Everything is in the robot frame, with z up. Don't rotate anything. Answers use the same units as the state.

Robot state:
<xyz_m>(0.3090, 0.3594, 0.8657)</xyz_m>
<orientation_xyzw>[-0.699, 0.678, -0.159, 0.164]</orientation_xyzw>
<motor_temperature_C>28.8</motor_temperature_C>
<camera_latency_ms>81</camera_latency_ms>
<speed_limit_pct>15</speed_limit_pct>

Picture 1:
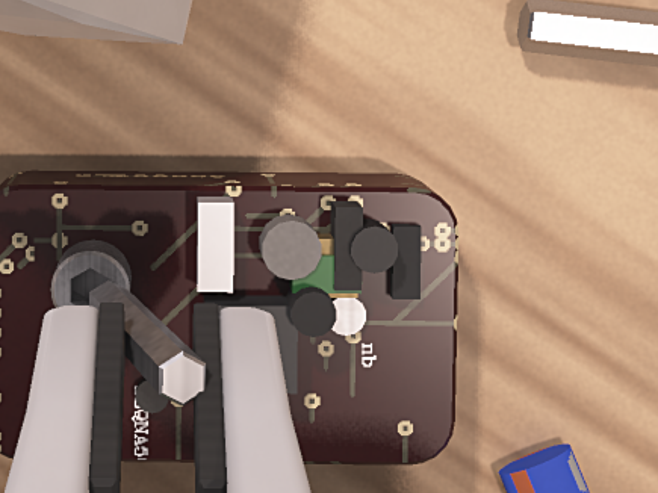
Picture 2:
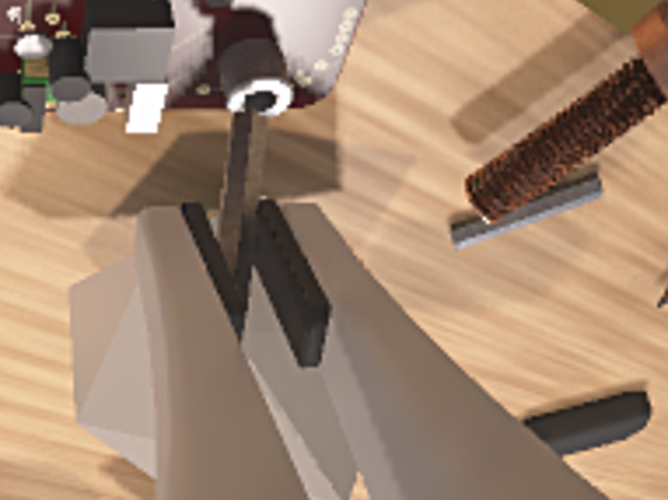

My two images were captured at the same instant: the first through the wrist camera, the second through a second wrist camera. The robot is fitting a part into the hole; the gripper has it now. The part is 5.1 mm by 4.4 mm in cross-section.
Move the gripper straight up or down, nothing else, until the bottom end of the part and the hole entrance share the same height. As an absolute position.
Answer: (0.3090, 0.3594, 0.8624)
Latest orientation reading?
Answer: [-0.699, 0.678, -0.159, 0.164]
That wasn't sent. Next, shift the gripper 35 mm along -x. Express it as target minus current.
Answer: (-0.0350, 0.0000, 0.0000)
